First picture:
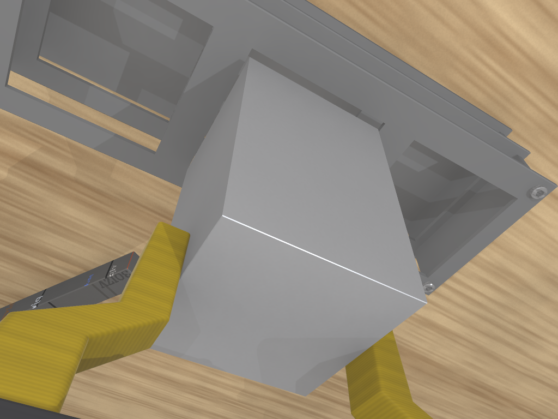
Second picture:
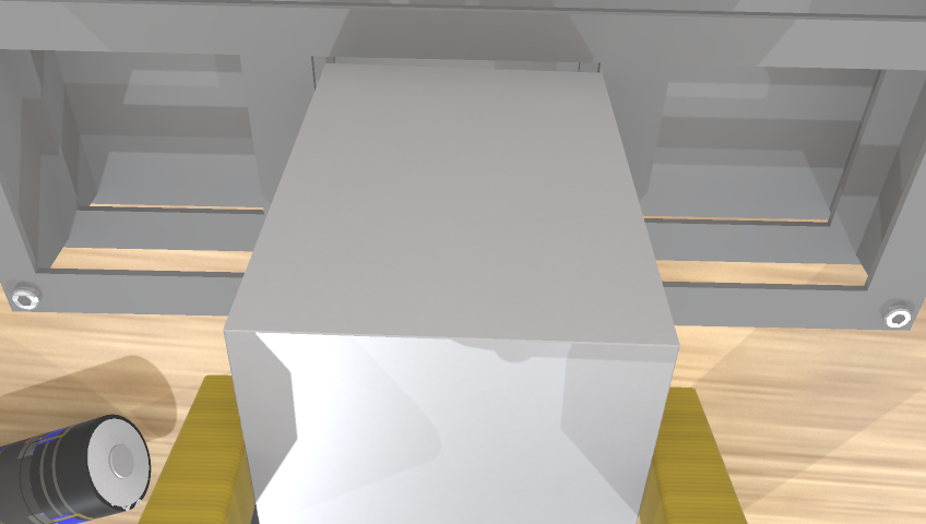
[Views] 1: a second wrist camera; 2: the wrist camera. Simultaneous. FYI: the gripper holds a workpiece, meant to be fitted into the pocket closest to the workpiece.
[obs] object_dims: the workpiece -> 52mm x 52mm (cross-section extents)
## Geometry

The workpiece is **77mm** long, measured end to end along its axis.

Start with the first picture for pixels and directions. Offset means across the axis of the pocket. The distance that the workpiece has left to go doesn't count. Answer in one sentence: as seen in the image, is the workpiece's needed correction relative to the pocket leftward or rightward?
Its needed correction is rightward.

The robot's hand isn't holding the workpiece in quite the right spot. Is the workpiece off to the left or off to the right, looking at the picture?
It's off to the left.

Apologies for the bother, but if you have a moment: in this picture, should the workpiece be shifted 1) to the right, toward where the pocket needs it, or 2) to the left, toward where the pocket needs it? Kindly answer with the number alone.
1

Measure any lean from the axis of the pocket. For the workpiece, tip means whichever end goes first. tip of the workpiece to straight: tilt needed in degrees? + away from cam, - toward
+2.2°

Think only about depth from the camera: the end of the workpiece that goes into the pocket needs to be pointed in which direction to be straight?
Away from the camera

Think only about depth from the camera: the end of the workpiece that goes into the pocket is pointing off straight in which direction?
Toward the camera
